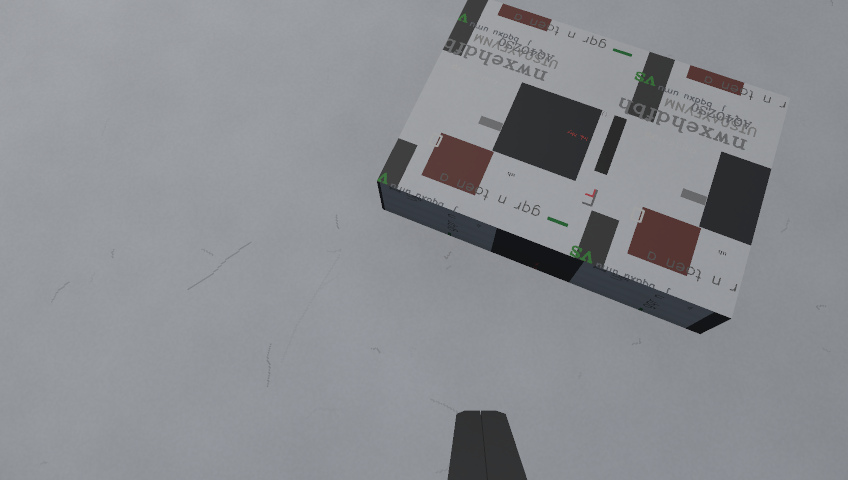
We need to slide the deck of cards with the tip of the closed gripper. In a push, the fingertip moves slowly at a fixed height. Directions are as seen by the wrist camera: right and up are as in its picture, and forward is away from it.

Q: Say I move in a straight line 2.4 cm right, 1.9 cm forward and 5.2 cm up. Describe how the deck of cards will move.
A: It slides along with almost no turn.

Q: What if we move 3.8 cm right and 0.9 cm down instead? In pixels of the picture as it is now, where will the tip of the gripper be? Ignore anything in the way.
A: [650, 459]

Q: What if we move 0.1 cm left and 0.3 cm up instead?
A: [475, 408]

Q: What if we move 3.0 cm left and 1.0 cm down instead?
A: [344, 465]
